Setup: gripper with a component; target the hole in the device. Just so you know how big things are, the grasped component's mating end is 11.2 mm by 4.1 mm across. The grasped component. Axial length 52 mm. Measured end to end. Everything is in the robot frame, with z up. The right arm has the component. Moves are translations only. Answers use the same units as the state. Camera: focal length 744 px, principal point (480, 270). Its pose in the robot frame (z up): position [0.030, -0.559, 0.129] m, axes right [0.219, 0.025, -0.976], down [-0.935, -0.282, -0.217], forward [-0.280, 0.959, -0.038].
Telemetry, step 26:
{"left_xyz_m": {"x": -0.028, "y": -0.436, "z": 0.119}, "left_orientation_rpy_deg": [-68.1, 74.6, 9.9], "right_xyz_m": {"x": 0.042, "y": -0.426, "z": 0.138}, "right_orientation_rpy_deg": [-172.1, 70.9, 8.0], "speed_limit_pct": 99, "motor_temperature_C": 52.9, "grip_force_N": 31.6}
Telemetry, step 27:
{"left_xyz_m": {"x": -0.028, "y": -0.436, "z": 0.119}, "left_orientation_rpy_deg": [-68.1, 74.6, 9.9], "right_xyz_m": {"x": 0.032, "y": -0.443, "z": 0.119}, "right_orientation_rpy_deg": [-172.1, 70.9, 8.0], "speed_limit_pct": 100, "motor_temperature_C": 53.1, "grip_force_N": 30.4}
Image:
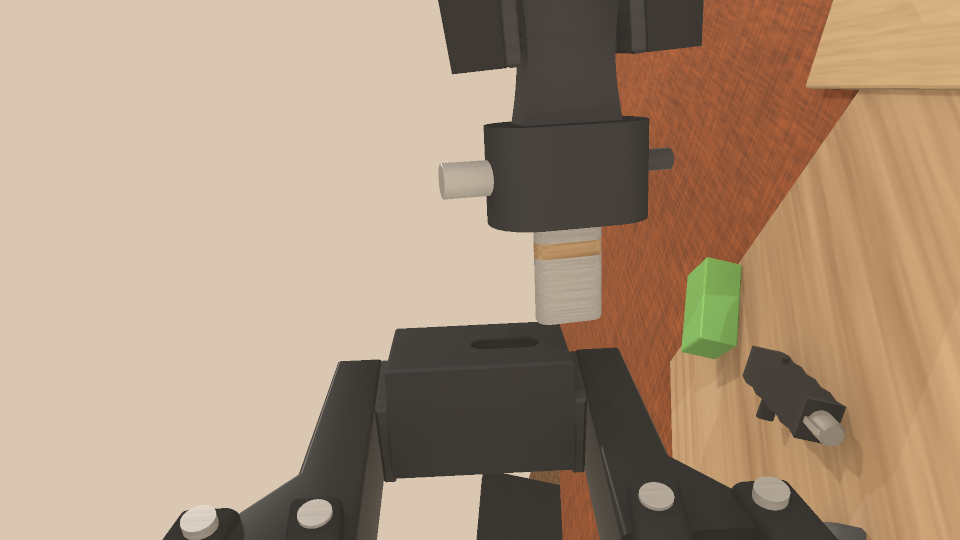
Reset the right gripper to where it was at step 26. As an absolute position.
{"x": 0.042, "y": -0.426, "z": 0.138}
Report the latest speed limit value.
100%
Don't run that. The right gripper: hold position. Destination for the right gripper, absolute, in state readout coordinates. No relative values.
{"x": 0.032, "y": -0.443, "z": 0.119}
